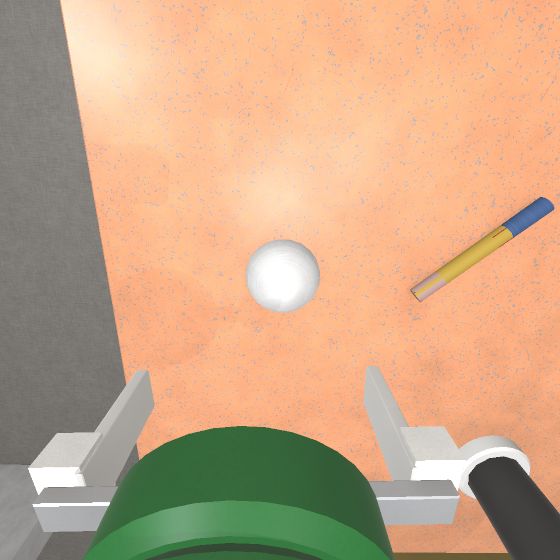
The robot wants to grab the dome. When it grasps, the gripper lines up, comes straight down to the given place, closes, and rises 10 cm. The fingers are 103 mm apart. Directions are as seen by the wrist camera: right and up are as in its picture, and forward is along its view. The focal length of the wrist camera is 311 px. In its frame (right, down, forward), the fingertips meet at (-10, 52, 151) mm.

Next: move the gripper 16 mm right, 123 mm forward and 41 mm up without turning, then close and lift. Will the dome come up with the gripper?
No

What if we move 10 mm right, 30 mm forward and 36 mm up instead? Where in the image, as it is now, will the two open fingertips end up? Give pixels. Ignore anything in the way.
(191, 308) and (368, 306)

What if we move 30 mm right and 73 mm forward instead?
(234, 352) and (377, 350)

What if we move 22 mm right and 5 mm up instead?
(198, 376) and (410, 373)

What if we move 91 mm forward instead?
(200, 347) and (332, 345)

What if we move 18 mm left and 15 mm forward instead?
(130, 377) and (323, 374)

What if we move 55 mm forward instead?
(186, 359) and (342, 356)

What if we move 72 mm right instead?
(301, 387) and (513, 384)

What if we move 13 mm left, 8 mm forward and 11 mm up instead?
(132, 360) and (334, 357)
